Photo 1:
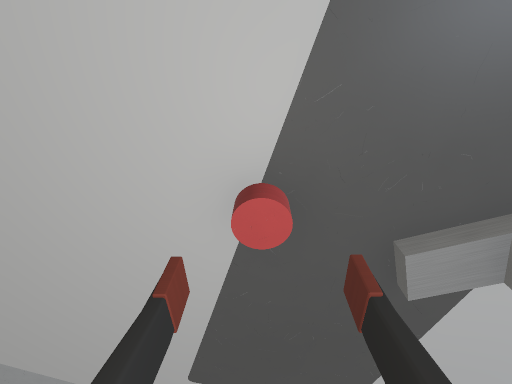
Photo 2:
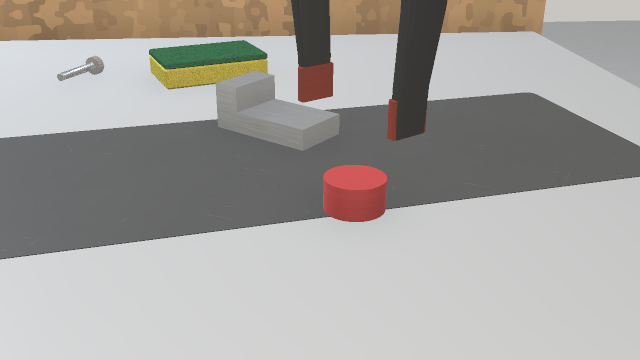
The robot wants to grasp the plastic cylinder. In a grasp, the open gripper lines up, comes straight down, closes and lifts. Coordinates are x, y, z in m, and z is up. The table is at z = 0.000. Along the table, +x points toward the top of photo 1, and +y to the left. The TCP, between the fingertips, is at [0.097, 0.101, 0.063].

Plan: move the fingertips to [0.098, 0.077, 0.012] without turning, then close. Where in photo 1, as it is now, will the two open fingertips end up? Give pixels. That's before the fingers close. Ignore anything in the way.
[239, 219] and [357, 217]

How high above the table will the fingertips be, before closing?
0.012 m

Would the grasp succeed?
No.

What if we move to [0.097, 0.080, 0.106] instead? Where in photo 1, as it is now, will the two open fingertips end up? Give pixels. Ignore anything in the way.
[209, 368] and [445, 369]

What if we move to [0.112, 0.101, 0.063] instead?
[182, 252] and [351, 250]

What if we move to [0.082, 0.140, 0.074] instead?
[106, 312] and [267, 312]

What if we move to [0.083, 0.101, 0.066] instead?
[188, 298] and [343, 297]

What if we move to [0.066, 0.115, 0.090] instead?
[149, 364] and [321, 365]

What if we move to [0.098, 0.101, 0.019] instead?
[204, 225] and [325, 223]

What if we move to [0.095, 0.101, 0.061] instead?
[186, 276] and [343, 274]
